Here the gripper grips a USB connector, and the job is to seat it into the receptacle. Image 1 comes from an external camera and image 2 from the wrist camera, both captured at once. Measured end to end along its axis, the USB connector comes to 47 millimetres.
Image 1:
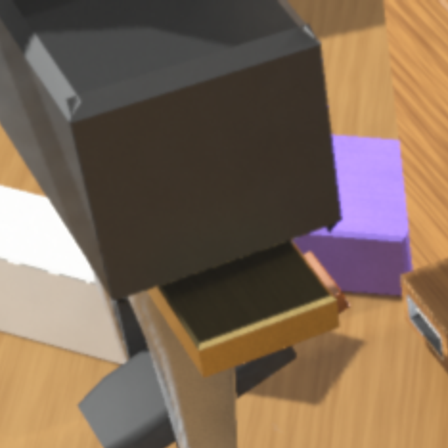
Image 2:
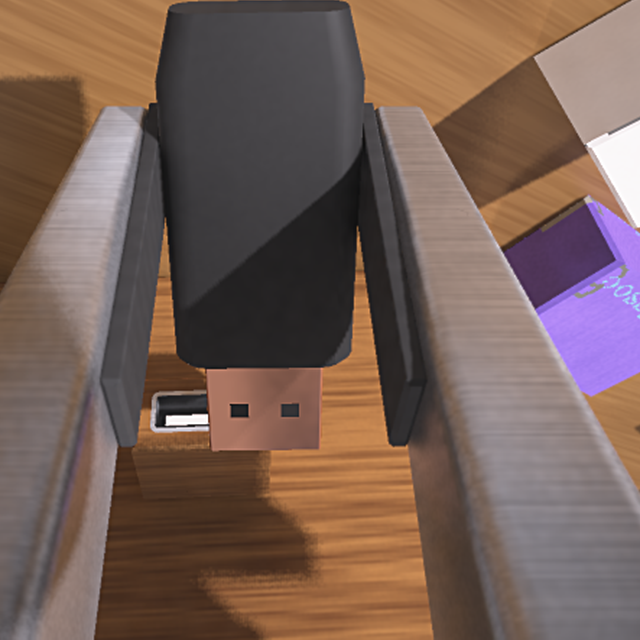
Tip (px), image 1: [330, 278]
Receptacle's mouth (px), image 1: [425, 327]
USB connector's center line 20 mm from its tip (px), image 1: [232, 345]
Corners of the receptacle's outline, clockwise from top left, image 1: [408, 297], [440, 337], [442, 358], [410, 318]
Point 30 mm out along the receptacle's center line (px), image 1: [264, 388]
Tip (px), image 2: [265, 436]
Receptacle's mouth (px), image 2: [201, 410]
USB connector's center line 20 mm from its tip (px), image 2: [262, 281]
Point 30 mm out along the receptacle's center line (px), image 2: [186, 262]
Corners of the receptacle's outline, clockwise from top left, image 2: [156, 396], [246, 392], [248, 424], [154, 428]
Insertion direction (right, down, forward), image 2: [0.00, 0.71, 0.70]
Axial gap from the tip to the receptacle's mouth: 13 mm
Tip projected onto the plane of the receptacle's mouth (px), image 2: [264, 487]
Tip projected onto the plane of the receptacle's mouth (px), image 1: [399, 253]
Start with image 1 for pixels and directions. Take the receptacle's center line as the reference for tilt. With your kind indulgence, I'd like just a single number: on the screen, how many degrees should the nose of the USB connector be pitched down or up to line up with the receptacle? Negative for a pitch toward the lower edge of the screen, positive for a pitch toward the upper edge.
-14°
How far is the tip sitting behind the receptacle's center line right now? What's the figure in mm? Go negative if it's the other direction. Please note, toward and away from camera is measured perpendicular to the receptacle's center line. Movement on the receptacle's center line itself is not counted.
-1
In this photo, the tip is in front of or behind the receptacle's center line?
In front
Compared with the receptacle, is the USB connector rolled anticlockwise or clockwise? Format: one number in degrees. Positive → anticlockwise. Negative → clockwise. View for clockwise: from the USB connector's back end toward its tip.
-2
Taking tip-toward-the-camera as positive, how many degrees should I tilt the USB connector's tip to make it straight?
-13 degrees
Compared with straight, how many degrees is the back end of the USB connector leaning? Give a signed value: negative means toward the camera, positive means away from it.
+13°
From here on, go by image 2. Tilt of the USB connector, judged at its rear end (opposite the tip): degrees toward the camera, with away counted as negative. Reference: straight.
-19°
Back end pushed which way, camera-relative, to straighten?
Toward the camera.
